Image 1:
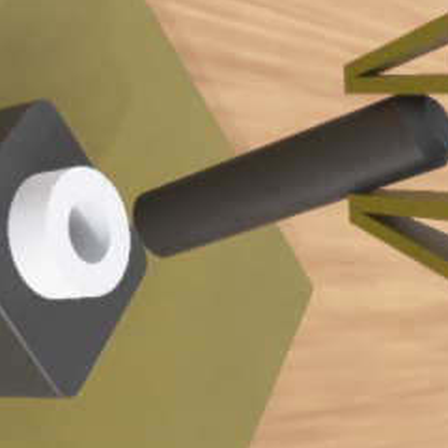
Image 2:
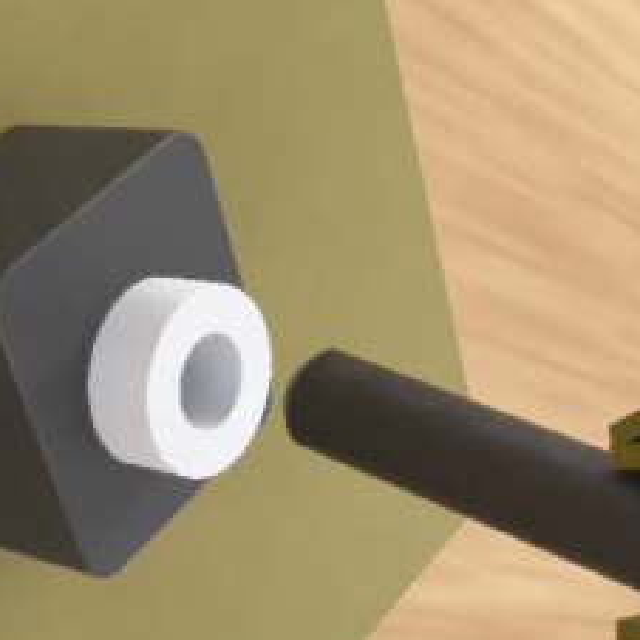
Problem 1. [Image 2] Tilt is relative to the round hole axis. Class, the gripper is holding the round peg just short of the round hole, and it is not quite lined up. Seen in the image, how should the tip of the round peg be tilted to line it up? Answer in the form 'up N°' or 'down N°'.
down 11°
